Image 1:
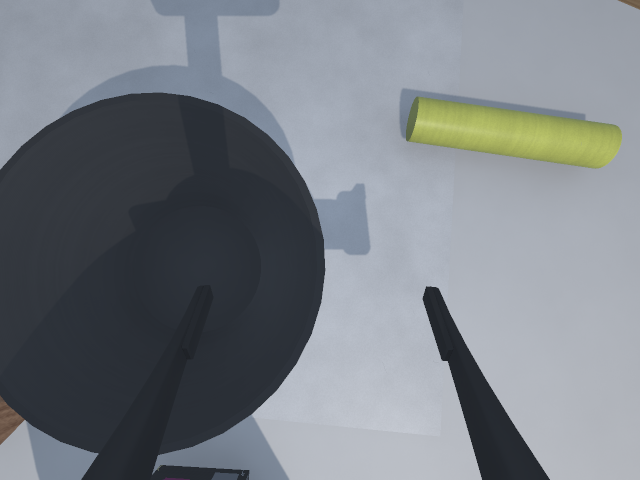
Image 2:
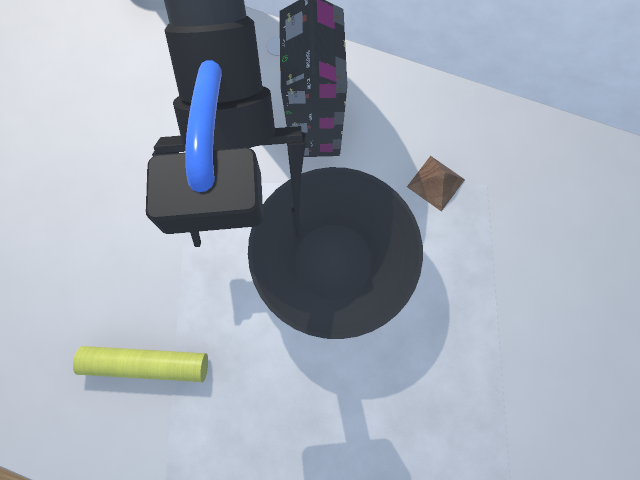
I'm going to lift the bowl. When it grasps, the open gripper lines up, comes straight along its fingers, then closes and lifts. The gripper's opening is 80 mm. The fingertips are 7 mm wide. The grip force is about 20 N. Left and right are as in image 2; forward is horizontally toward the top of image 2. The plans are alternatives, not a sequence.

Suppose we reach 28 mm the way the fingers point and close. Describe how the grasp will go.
It swings in the fingers, since they grip too far from its center of mass.

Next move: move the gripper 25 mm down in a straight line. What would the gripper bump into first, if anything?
Nothing
